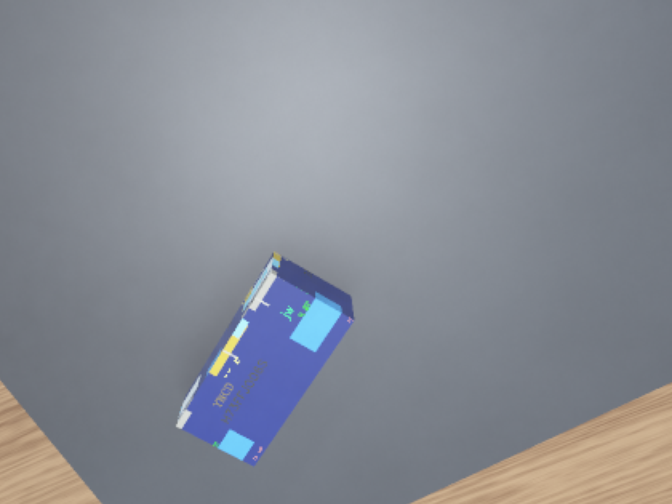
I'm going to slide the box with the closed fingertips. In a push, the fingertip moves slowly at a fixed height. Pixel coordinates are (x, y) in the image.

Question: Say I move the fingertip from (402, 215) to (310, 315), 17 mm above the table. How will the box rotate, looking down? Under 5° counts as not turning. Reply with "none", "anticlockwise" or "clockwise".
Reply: none
